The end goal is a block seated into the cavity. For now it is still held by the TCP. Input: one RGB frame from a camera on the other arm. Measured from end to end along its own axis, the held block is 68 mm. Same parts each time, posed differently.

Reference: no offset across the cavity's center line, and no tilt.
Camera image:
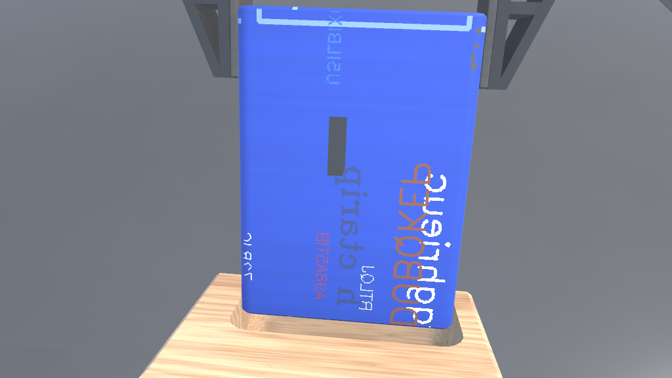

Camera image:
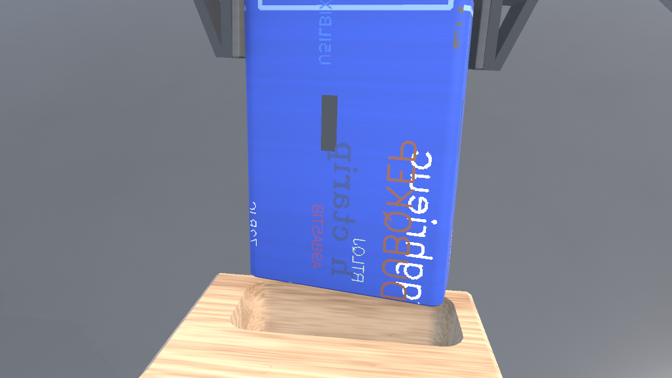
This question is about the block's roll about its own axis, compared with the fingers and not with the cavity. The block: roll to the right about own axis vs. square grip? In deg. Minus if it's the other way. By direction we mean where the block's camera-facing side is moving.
-12
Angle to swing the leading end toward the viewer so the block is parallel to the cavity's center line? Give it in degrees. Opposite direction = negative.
0
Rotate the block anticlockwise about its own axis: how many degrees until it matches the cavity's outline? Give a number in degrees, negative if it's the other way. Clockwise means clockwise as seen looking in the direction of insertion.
12
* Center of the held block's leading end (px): (349, 275)
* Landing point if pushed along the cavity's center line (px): (348, 296)
